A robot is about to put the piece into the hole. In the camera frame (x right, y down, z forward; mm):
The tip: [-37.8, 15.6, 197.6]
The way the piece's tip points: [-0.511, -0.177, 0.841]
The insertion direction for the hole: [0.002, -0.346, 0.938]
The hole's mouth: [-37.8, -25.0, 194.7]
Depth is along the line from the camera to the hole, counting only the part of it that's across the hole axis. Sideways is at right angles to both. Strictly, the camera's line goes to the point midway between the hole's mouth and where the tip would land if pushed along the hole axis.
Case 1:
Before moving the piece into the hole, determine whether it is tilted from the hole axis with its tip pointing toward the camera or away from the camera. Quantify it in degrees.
away, 24°
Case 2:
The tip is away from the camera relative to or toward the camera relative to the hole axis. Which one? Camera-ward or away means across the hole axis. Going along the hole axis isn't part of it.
away
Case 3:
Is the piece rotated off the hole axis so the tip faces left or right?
left
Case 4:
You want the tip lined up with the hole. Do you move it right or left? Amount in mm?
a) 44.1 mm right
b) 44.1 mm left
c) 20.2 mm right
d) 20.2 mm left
d
